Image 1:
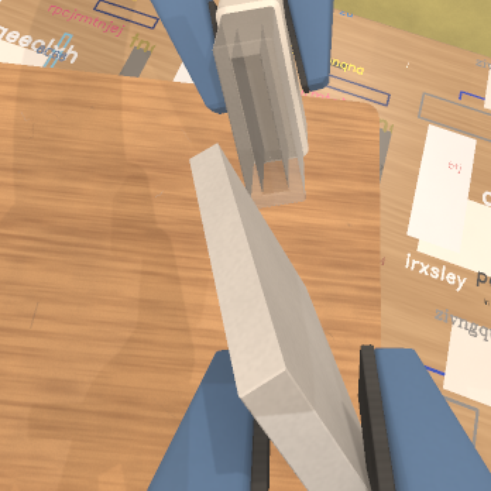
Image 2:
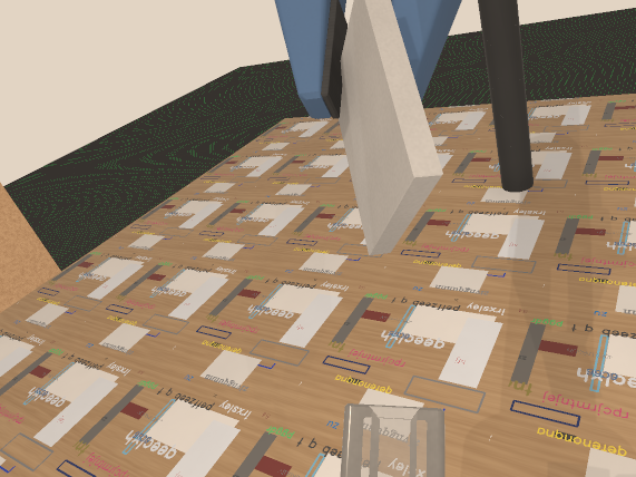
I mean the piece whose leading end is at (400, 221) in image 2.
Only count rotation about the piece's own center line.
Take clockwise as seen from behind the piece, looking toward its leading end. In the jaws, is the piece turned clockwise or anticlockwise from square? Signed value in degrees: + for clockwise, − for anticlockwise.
-26

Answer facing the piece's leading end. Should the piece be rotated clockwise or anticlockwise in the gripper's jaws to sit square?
Anticlockwise

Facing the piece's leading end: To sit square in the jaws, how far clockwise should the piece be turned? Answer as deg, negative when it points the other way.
-26

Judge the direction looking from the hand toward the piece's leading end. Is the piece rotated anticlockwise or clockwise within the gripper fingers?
Anticlockwise
